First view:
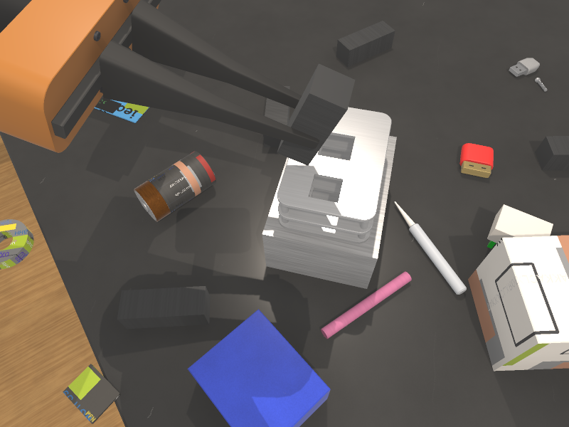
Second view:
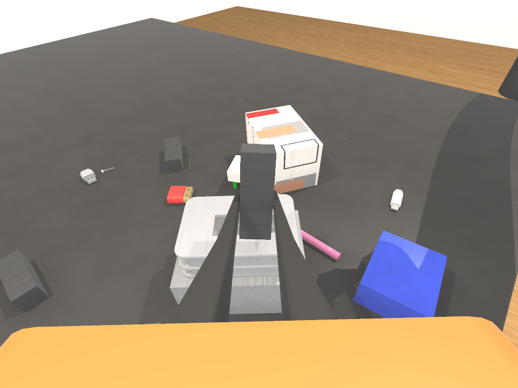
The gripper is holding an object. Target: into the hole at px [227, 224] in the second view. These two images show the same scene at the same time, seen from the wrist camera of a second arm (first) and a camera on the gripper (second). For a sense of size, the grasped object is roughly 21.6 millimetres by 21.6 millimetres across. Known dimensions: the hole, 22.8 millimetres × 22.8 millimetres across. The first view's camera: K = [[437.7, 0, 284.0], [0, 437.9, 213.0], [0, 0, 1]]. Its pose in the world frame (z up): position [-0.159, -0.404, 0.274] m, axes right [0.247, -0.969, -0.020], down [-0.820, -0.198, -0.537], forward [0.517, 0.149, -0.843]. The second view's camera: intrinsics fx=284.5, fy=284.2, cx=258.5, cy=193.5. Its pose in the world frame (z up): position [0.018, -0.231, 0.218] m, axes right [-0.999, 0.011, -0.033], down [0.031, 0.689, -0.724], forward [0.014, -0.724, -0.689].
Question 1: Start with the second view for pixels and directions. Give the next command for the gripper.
Swing the object's rear end 7° left and 19° toward the camera, pivoting on its tip. Move the object 20 mm left and 26 mm away from the camera. Then push it straight in.
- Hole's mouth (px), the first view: x=336, y=145
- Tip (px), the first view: x=296, y=146
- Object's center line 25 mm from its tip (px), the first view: x=309, y=124
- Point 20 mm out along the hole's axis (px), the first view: x=339, y=125
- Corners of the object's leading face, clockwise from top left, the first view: x=285, y=126, x=315, y=139, x=308, y=165, x=276, y=153
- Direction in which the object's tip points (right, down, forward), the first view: [-0.29, 0.38, 0.88]
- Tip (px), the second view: x=255, y=231
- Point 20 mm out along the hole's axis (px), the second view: x=224, y=207
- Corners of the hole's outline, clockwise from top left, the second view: x=215, y=214, x=241, y=214, x=240, y=235, x=212, y=236
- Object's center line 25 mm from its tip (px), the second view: x=256, y=199
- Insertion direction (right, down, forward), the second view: [0.03, 0.72, 0.69]
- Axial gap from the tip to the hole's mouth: 19 mm
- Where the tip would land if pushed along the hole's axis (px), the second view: x=256, y=247
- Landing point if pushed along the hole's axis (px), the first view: x=296, y=165

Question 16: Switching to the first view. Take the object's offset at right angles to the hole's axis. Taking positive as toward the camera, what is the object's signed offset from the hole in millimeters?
+20 mm

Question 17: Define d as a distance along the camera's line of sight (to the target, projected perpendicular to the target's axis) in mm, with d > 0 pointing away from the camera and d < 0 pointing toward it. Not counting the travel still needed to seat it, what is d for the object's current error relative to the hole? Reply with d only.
-20
